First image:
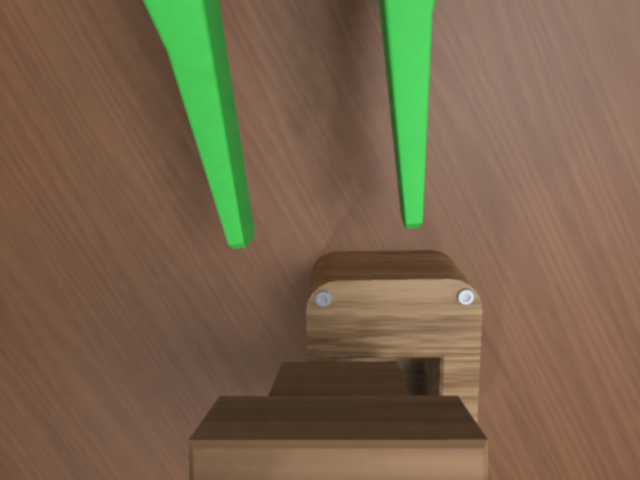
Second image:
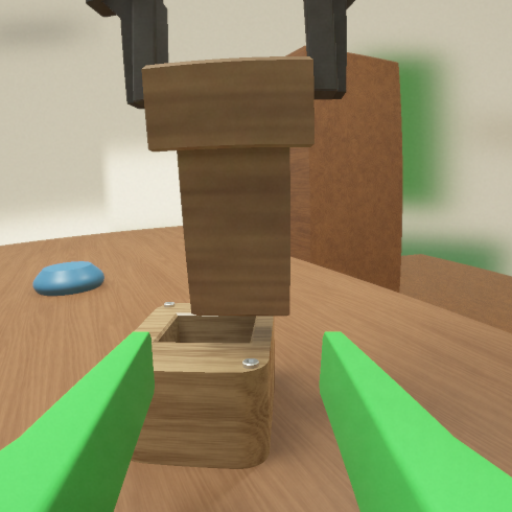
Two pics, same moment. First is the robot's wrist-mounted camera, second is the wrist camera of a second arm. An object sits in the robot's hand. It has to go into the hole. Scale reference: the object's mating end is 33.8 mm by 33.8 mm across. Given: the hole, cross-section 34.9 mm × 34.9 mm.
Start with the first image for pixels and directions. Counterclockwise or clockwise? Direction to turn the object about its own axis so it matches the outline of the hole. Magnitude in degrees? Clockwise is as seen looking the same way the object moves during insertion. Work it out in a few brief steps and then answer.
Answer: Across its leading end, its midline runs from [287, 416] to [392, 416]
Matched to the hole, that would run from [287, 416] to [392, 416]
So it's rolled about 0°
Final answer: 0 degrees
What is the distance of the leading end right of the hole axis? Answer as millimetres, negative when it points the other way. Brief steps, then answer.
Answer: Leading end at [340, 416], hole at [385, 408]
Gap along the axis ≈ 14.2 mm
Pushed straight in, it lands at [339, 393]
Its miss has a component of 44.3 px left
Scale that way ≈ 3.09 px/mm
Offset = 44.3 / 3.09 = 14.3 mm
Final answer: -14.3
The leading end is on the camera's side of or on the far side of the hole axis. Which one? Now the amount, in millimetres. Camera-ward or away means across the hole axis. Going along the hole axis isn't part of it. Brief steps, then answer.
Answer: The first image: leading end at [340, 416], hole at [385, 408]
The second image: leading end at [244, 295], hole at [209, 326]
Let g be the gap along the axis, d the offset away from the first image's camera, and s the offset to the right in the first image
s ≈ -14.4 mm
In the first image it looks 0.1 mm out along the axis: 0.5 g + 0.87 d + 0.06 s = 0.1
In the second image it looks 10.8 mm out along the axis: 0.95 g + 0.32 d + 0.03 s = 10.8
Solving: g = 14.2 mm, d = -7.1 mm
Final answer: camera's side, 7.1 mm
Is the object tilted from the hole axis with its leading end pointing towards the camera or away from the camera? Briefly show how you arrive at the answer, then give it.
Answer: If it were straight, the object would be seen about 30° from end-on
It's seen about 18° from end-on
Its back end leans 30 - 18 = 12° towards the camera, so its leading end points away from the camera
Final answer: away
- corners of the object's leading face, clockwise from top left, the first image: [287, 364], [391, 364], [393, 468], [288, 468]
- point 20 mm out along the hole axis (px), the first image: [391, 443]
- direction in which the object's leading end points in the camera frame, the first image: [0.04, -0.03, 1.00]
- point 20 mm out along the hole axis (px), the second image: [207, 277]
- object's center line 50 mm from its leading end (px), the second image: [238, 161]
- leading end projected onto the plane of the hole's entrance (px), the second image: [245, 331]
